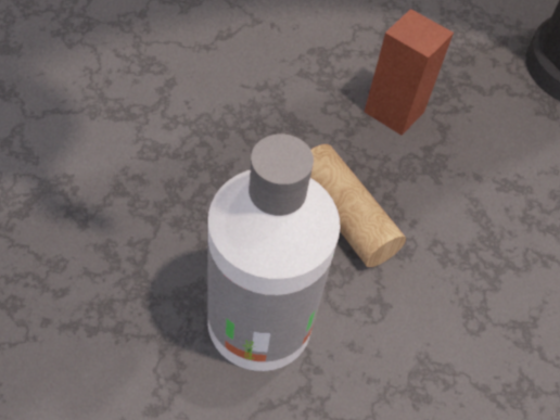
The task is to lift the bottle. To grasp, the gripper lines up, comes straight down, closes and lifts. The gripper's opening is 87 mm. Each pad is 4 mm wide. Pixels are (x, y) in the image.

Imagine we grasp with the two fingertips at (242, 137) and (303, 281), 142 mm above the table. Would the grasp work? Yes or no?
Yes
